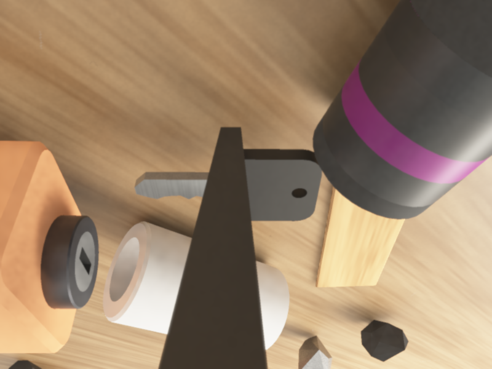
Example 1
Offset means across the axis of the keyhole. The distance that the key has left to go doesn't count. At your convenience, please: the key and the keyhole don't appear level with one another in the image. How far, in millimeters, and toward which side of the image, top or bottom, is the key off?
Toward the top, 18.9 mm
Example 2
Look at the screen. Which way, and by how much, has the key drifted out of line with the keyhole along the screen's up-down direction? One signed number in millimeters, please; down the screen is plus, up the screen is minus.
-18.9 mm
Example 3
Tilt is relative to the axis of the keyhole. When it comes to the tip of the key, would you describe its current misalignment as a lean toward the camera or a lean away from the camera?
Away
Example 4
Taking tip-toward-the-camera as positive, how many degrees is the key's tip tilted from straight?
-2 degrees
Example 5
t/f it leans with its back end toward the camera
true
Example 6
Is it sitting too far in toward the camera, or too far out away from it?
Too far out away from it
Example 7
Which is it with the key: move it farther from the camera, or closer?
Move it closer to the camera, 2.4 mm.
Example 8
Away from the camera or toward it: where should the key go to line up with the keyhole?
Toward it
